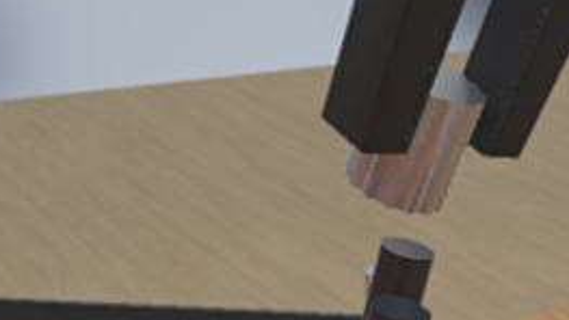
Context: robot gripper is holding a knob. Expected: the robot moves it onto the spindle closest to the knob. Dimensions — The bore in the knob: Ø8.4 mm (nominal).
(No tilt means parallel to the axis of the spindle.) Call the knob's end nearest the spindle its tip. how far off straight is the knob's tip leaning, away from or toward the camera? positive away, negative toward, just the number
+6.0°

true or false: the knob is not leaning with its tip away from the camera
false

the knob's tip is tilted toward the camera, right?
no

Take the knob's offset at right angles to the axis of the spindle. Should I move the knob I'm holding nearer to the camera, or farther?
I should move it farther.

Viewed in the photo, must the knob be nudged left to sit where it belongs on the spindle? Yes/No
No

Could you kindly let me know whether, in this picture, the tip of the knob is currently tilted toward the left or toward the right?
The tip is tilted toward the left.

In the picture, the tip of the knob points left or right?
left

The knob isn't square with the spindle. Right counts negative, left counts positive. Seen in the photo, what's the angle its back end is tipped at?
-6.4°
